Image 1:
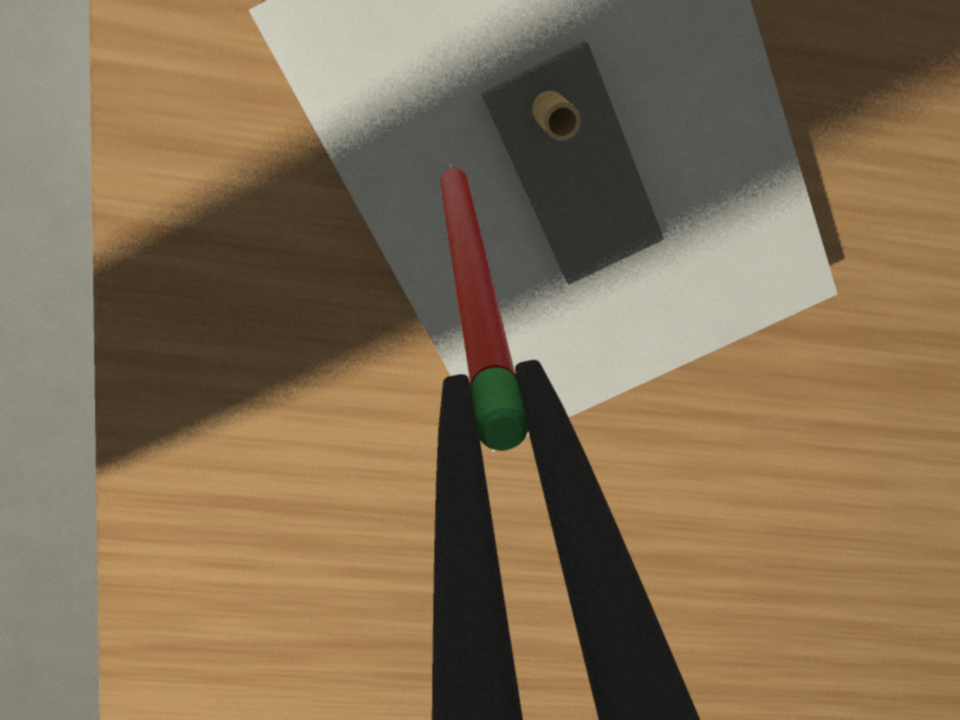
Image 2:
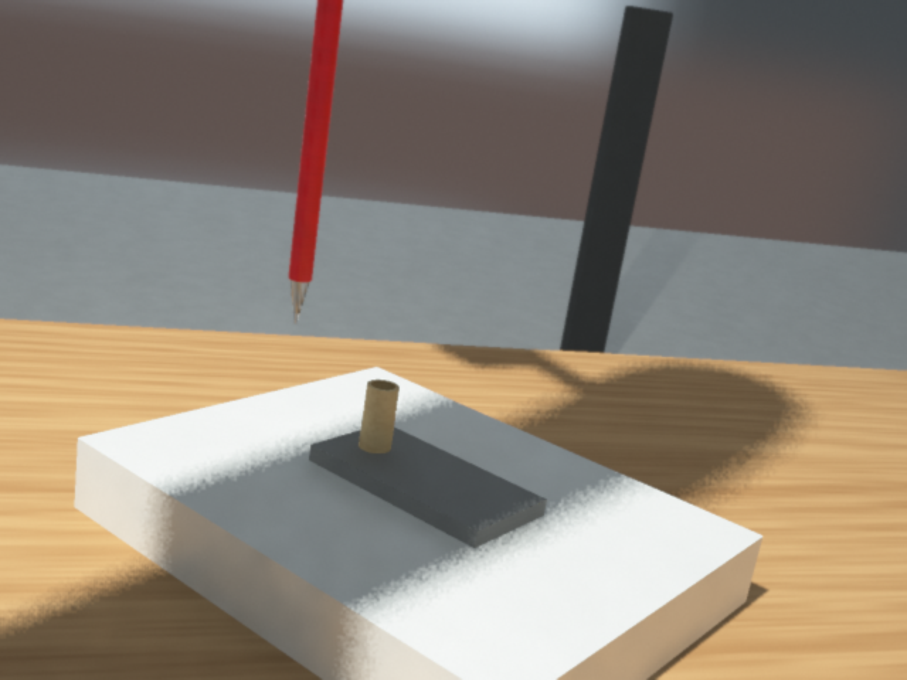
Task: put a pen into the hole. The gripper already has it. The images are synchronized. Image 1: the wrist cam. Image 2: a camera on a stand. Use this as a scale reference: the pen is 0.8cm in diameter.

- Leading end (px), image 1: [450, 165]
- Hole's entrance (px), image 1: [562, 121]
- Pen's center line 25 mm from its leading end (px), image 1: [455, 191]
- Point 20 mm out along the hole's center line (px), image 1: [574, 134]
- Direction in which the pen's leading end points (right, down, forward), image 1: [-0.09, -0.48, 0.88]
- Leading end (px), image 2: [295, 323]
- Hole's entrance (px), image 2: [383, 385]
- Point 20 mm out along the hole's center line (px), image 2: [390, 333]
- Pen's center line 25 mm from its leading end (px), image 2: [302, 253]
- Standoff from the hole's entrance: 26.3 mm
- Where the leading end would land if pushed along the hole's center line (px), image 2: [287, 395]
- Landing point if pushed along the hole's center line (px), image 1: [444, 146]

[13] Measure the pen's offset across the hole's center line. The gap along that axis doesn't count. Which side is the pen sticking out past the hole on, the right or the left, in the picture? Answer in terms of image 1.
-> left

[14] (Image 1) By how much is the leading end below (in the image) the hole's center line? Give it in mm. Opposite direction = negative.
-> 7.3

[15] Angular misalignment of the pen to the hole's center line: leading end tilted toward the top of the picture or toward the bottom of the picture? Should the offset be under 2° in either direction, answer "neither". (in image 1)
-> Up

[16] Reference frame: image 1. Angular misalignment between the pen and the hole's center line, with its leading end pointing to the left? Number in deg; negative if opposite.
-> -1
